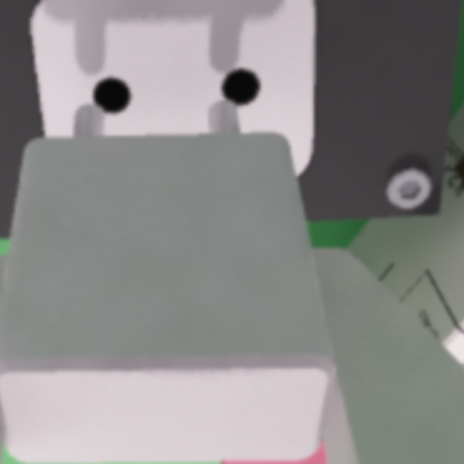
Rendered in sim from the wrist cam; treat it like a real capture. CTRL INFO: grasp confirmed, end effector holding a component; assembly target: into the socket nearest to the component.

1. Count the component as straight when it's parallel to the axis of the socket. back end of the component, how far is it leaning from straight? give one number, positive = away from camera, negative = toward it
+15.0°
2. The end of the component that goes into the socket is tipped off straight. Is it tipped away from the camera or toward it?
toward
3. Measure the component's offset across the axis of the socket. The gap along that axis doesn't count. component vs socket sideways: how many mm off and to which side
3.0 mm, left
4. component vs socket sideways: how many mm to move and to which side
3.0 mm, right
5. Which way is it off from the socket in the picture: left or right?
Left
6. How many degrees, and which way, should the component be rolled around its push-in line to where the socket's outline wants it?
2.6° counterclockwise.
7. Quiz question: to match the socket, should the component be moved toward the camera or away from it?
Toward it
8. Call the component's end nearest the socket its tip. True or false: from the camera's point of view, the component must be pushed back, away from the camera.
False
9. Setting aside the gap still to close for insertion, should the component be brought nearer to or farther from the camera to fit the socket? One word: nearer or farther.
nearer
